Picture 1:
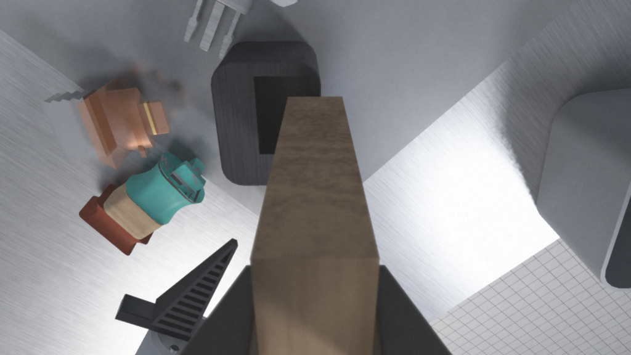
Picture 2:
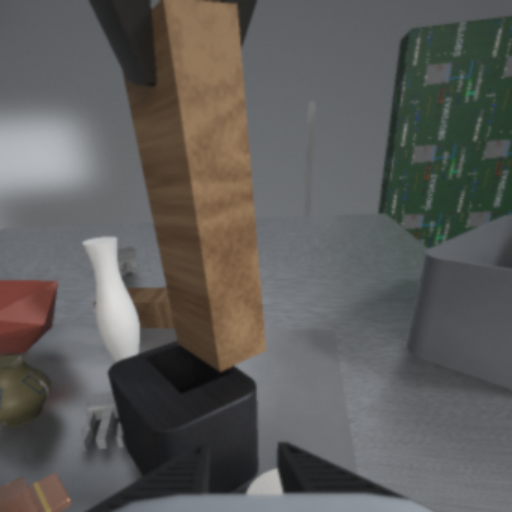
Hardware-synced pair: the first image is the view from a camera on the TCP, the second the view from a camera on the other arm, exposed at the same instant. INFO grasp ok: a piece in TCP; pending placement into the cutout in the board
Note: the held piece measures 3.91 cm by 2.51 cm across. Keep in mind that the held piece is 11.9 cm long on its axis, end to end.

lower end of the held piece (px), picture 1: [315, 136]
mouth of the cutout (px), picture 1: [283, 117]
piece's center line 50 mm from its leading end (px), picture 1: [315, 183]
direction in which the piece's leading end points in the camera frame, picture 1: [0.00, -0.44, 0.90]
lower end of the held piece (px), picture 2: [219, 346]
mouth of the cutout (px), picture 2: [185, 364]
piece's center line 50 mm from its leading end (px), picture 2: [203, 239]
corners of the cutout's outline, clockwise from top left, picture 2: [144, 357], [189, 341], [231, 373], [181, 394]
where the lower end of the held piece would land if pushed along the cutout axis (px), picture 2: [220, 360]
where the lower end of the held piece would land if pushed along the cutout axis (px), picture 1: [314, 130]
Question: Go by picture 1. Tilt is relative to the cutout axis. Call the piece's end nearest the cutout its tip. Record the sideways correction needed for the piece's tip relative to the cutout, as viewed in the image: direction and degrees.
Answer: Left, 2°
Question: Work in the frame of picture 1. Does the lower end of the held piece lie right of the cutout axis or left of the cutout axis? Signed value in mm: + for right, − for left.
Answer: 15.6
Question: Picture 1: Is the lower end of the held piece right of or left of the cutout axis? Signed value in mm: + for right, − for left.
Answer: 15.6
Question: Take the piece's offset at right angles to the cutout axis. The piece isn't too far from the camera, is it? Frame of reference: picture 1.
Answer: Yes, it is.
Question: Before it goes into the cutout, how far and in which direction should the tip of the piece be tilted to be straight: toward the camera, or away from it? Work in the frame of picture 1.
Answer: 3° toward the camera
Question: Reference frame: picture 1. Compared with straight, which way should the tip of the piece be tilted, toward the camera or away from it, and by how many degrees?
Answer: Toward the camera, 3°
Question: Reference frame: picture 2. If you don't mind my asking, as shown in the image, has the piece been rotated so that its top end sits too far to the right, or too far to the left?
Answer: Its top end sits 3° too far to the left.
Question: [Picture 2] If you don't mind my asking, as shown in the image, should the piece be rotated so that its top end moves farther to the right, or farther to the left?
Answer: Its top end should move 3° farther to the right.
